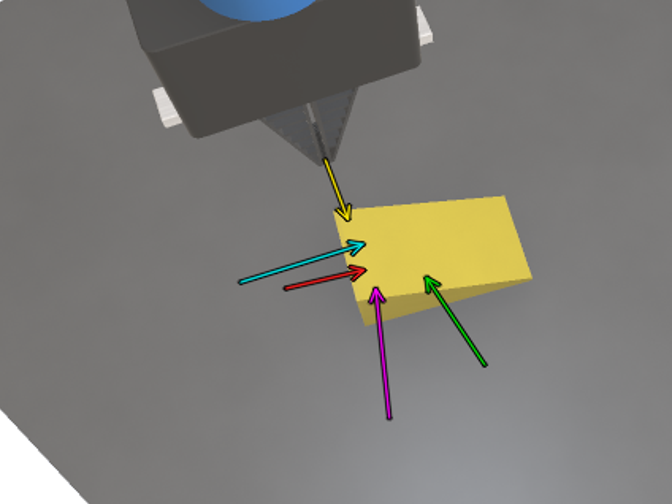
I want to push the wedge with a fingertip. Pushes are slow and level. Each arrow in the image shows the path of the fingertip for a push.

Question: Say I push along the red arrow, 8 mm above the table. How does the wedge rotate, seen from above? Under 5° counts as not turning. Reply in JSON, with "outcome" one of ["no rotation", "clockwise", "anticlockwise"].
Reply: {"outcome": "no rotation"}

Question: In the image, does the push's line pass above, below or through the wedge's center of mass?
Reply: Through it

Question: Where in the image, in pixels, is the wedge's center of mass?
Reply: [412, 257]

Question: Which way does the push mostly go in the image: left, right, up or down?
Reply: right

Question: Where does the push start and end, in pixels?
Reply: From [285, 288] to [363, 270]
